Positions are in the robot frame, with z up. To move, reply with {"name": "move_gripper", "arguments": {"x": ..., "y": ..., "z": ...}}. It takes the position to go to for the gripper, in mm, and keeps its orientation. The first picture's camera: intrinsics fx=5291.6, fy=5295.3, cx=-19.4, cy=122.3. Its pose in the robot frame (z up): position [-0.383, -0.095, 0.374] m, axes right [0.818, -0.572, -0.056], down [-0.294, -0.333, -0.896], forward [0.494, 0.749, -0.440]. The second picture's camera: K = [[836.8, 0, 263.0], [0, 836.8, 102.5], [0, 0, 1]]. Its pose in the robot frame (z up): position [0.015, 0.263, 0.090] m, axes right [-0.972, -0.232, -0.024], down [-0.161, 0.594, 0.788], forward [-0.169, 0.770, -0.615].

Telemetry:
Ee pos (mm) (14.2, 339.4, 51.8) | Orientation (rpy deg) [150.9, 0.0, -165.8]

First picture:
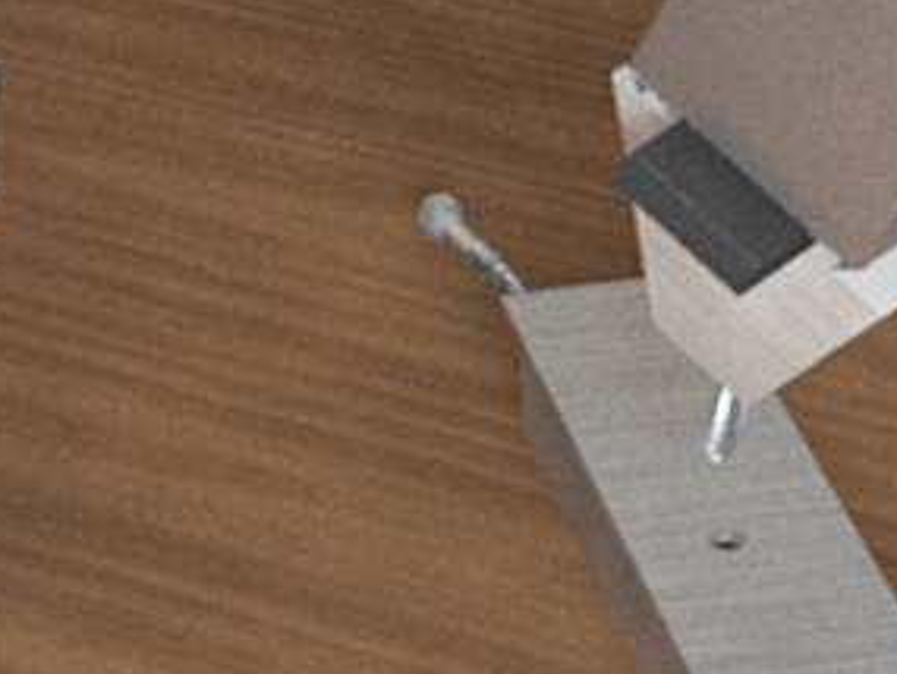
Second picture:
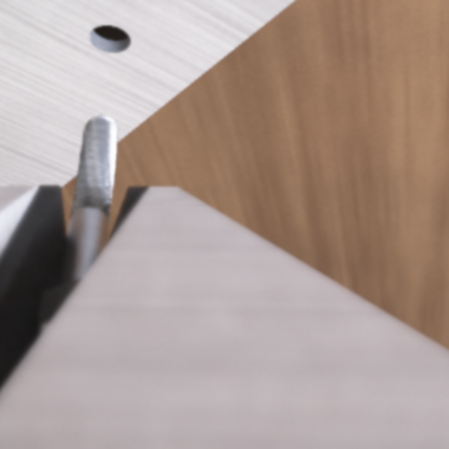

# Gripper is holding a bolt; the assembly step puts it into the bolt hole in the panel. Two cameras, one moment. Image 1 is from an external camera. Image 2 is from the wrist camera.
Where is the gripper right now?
(14.2, 339.4, 51.8)

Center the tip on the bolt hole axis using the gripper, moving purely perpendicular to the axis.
{"name": "move_gripper", "arguments": {"x": 15.0, "y": 338.2, "z": 51.8}}

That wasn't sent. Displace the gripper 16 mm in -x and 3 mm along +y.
{"name": "move_gripper", "arguments": {"x": -1.8, "y": 342.4, "z": 51.8}}
